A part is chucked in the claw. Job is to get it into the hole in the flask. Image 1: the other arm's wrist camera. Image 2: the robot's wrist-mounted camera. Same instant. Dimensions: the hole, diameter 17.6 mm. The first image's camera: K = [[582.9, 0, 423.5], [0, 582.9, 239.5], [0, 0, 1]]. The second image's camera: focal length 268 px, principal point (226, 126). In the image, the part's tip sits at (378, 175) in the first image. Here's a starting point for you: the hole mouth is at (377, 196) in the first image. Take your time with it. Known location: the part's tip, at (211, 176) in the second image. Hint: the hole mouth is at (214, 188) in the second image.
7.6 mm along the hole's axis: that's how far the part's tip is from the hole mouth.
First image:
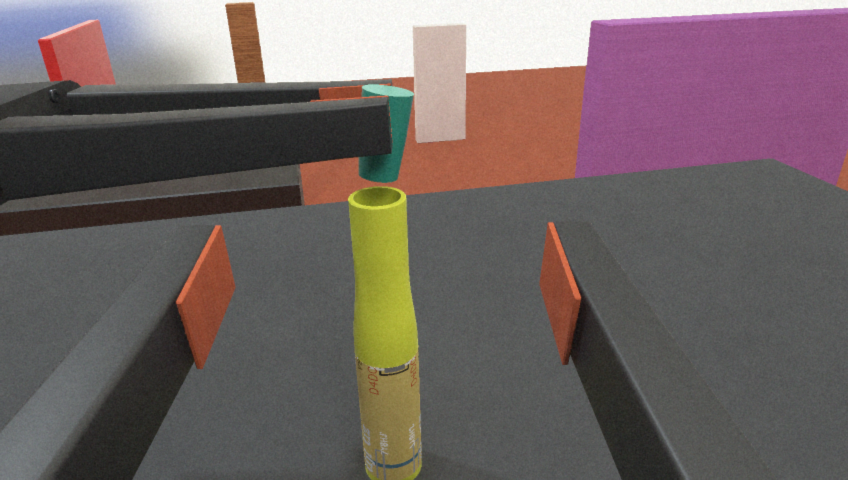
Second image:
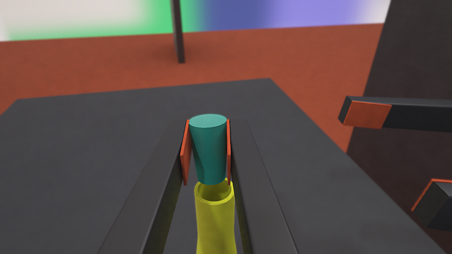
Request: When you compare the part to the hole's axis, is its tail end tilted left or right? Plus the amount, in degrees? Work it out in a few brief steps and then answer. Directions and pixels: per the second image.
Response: Tip at (211, 176)
30 mm back along its center line: (207, 121)
If it were straight, that would be at (209, 126)
The difference has a component of 2.1 px left
At about 2.19 px/mm, that's 2.1 / 2.19 = 1.0 mm
Its tail end leans asin(1.0 / 30) = 2° that way, so its tip points right
Answer: 2 degrees left

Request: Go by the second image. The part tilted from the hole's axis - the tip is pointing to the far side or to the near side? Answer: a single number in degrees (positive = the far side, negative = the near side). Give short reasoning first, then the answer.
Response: Tip at (211, 176)
30 mm back along its center line: (207, 121)
If it were straight, that would be at (209, 126)
The difference has a component of 5.5 px to the far side
At about 1.12 px/mm, that's 5.5 / 1.12 = 4.9 mm
Its tail end leans asin(4.9 / 30) = 9° that way, so its tip points to the near side
Answer: -9
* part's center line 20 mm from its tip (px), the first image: (384, 121)
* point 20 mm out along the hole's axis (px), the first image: (373, 143)
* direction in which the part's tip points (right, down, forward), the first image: [-0.14, 0.90, 0.41]
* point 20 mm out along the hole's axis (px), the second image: (213, 158)
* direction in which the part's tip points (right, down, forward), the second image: [0.04, 0.93, 0.38]
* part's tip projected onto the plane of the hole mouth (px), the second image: (212, 187)
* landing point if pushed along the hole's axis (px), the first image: (379, 195)
